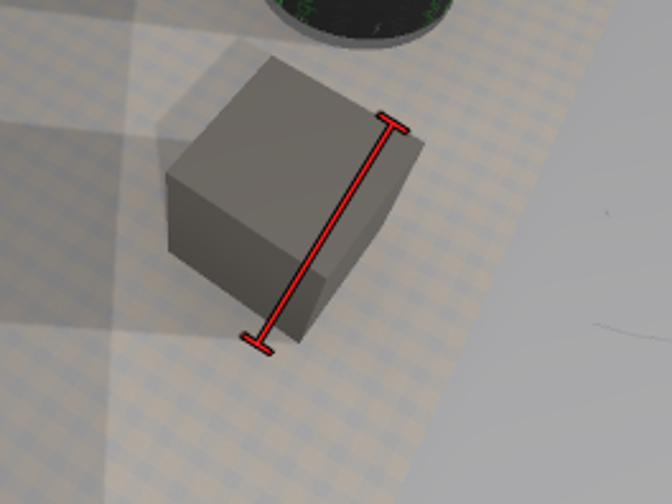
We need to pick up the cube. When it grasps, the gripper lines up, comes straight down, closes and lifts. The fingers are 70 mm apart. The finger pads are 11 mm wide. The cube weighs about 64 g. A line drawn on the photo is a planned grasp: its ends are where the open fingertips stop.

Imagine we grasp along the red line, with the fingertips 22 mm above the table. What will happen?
It's held firmly, and lifts cleanly.
